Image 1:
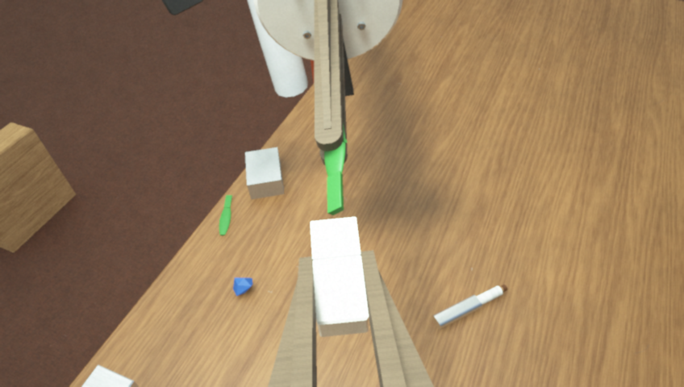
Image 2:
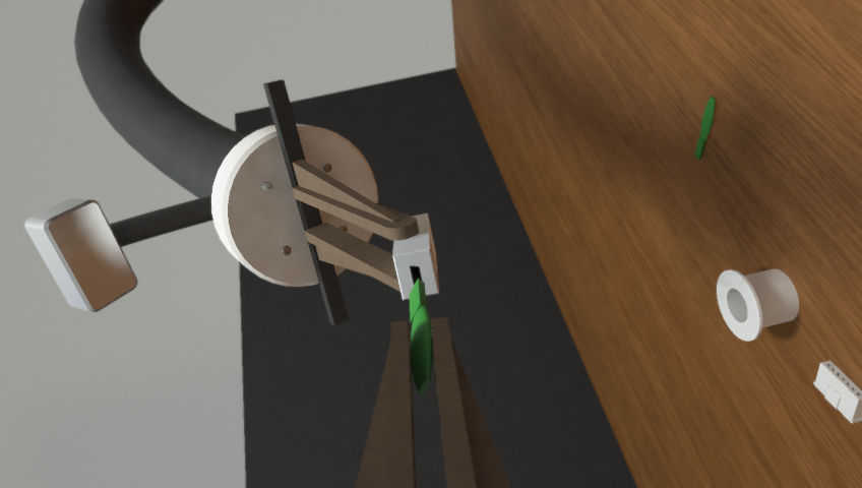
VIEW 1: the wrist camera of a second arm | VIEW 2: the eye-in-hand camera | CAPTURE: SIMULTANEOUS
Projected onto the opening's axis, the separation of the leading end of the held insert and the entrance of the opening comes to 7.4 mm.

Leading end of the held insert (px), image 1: (336, 211)
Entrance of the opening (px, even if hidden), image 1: (334, 227)
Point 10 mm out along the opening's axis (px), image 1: (332, 206)
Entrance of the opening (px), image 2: (416, 275)
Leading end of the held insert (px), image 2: (417, 287)
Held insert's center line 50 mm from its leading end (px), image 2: (423, 378)
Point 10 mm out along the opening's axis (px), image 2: (416, 287)
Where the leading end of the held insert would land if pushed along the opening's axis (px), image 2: (417, 278)
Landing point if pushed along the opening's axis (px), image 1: (337, 227)
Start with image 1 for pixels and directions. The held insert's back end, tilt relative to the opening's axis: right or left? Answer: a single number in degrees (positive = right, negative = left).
+3
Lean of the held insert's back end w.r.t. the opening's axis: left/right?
Right
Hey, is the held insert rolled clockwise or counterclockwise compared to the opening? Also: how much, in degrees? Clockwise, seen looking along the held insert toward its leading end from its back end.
Clockwise, 37 deg
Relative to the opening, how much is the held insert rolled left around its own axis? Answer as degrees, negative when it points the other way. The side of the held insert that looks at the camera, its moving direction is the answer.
+37
